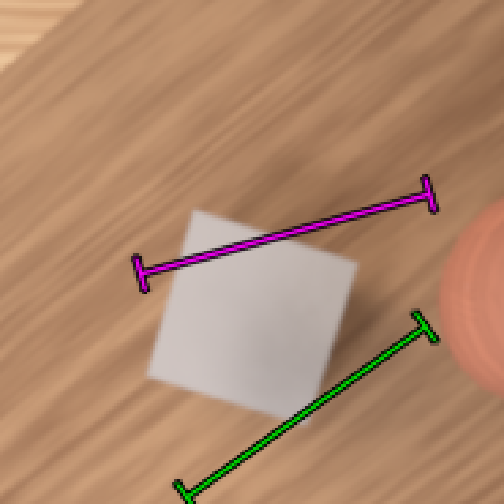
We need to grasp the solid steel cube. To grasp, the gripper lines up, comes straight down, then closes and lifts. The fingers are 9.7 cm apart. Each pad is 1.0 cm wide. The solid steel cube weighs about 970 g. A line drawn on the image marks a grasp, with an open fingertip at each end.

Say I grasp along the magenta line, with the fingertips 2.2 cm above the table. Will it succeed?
No.
